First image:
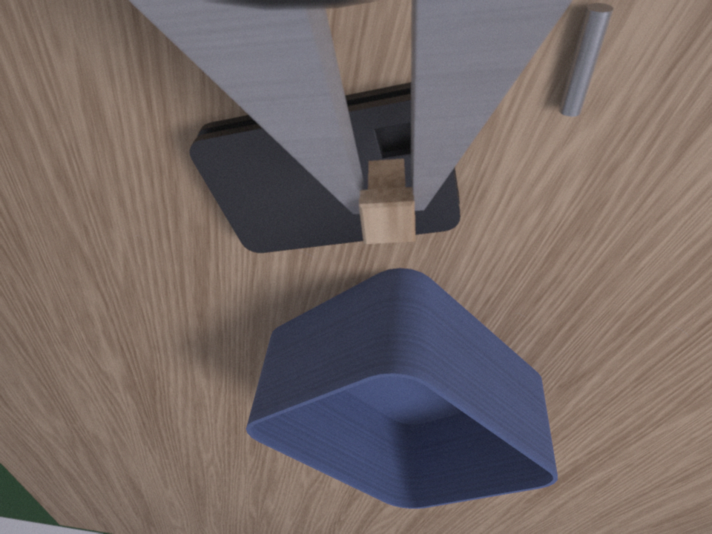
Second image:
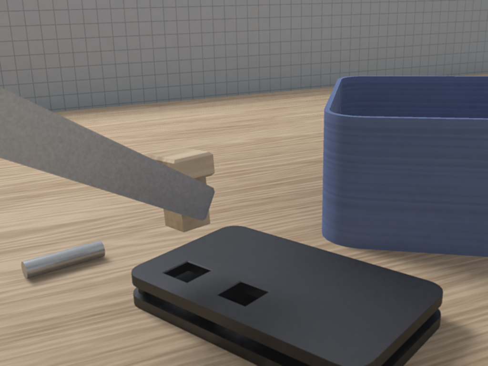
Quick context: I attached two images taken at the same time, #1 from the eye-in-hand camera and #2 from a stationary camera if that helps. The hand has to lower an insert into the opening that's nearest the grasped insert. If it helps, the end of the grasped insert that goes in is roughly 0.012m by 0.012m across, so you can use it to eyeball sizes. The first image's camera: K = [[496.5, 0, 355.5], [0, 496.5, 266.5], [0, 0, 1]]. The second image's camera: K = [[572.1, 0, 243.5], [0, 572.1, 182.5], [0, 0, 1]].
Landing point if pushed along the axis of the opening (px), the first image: [390, 142]
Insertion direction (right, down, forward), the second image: [0.02, 0.95, 0.30]
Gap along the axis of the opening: 19.5 mm
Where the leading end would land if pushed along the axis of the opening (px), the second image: [190, 272]
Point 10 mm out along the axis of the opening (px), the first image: [393, 157]
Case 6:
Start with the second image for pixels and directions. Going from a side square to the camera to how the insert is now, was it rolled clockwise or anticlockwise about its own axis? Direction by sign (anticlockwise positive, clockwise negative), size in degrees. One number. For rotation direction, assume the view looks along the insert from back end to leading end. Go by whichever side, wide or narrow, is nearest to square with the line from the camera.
33
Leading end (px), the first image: [387, 173]
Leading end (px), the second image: [187, 225]
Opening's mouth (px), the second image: [187, 271]
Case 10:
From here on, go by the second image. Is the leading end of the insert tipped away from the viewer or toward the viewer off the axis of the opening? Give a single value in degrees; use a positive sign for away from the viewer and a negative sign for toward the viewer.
-3
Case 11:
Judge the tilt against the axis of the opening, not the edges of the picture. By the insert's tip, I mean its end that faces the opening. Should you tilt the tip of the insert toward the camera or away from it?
away
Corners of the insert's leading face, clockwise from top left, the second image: [165, 226], [191, 217], [210, 223], [183, 232]
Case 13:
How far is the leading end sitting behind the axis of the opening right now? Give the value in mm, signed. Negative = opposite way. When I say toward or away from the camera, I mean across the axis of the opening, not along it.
-1.4
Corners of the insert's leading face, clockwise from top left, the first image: [368, 160], [403, 158], [405, 186], [371, 188]
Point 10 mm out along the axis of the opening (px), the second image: [186, 247]
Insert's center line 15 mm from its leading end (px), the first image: [387, 201]
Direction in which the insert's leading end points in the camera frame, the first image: [0.03, -0.73, 0.69]
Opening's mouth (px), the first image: [395, 142]
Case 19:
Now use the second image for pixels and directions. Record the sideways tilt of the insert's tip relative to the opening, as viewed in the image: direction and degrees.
Right, 3°
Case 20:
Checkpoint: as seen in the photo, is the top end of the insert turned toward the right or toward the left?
left
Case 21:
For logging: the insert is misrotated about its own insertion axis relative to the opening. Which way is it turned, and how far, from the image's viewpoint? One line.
clockwise 9 degrees
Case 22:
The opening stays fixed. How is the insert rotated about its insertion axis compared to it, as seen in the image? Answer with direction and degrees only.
clockwise 9 degrees
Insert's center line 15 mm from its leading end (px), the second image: [183, 186]
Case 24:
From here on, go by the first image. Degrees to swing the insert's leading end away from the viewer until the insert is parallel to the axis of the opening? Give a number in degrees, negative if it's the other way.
-1
